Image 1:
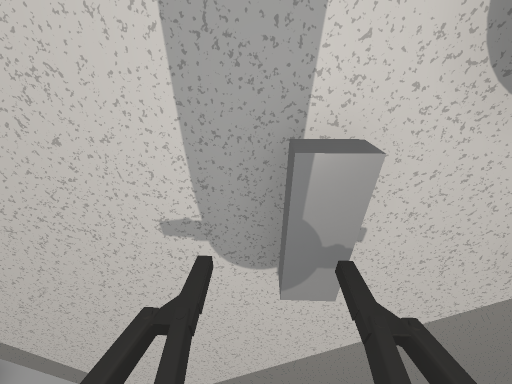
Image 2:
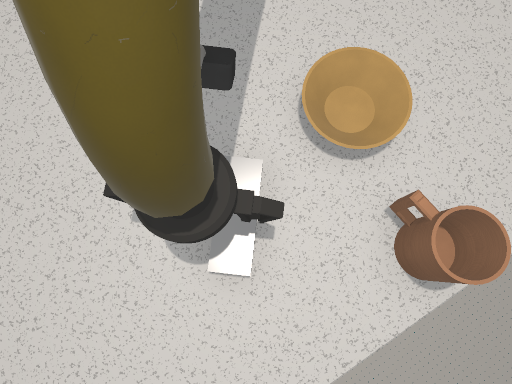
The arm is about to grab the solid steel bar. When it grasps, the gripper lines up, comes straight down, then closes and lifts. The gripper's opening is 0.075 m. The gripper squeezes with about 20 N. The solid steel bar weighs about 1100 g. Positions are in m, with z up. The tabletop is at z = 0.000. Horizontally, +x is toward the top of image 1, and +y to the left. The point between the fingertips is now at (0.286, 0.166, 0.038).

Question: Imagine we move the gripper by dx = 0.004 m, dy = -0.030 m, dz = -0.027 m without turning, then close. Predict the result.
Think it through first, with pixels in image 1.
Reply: Open fingertips: (261, 228) and (368, 232)
Their height above the table: 0.011 m
Way in: clear.
The fingers overlap it by 0.014 m from their tips.
Width at the pads: 0.043 m
Once gripped, the pads press on it head-on.
Weight: about 1100 g
Center of mass: (315, 232), 0.001 m horizontally from the middle of where it's gripped
The pads can hold that.
Answer: It's held firmly, and lifts cleanly.

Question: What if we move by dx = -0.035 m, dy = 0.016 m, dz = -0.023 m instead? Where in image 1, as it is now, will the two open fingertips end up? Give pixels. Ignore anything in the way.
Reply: (203, 267) and (297, 271)

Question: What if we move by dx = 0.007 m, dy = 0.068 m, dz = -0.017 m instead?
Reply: (116, 231) and (227, 235)

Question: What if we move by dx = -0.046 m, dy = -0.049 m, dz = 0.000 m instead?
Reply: (286, 306) and (391, 311)
